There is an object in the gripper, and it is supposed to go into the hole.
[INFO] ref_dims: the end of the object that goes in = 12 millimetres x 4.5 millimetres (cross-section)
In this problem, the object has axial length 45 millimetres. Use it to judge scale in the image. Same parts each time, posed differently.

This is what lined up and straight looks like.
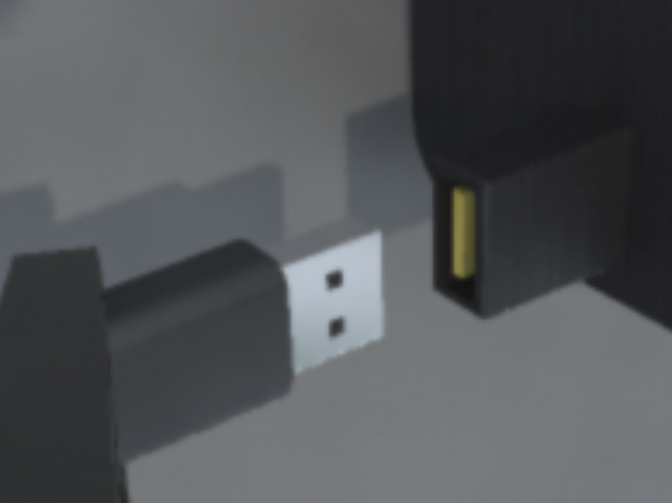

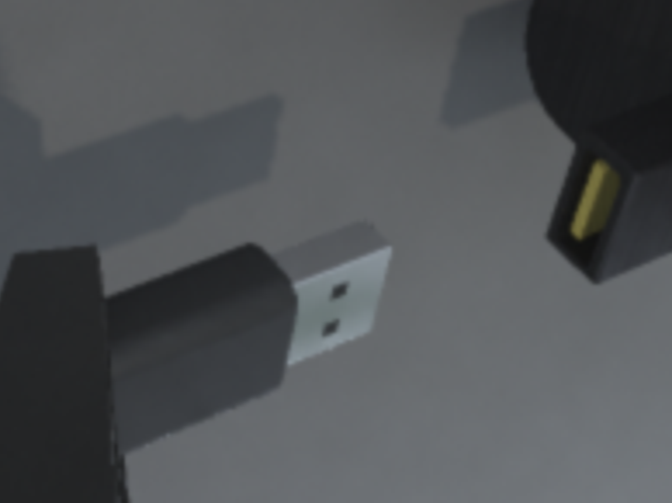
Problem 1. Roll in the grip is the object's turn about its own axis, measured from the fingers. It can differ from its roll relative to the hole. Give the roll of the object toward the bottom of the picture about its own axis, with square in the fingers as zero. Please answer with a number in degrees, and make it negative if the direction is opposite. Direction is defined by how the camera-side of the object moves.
19
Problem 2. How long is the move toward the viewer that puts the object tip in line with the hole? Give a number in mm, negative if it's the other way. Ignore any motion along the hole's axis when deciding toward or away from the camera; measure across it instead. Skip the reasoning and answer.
1.5
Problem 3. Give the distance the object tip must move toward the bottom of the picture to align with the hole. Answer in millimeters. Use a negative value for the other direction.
2.0
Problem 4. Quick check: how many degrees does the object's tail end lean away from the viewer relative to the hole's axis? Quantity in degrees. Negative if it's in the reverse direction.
0
